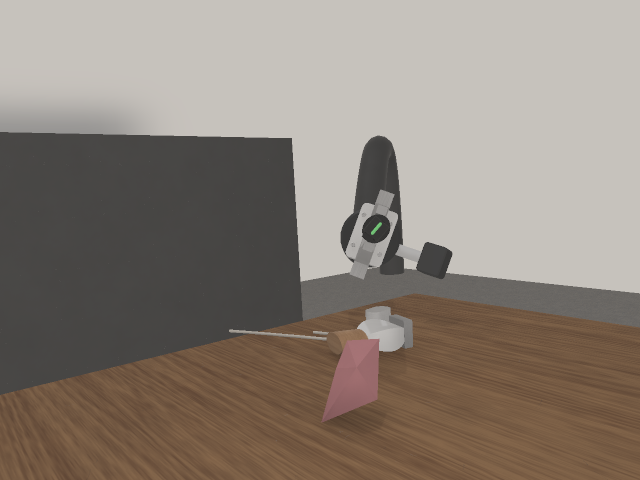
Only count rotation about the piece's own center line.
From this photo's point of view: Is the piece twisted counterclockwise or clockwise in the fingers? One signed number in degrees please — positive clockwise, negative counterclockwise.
+20
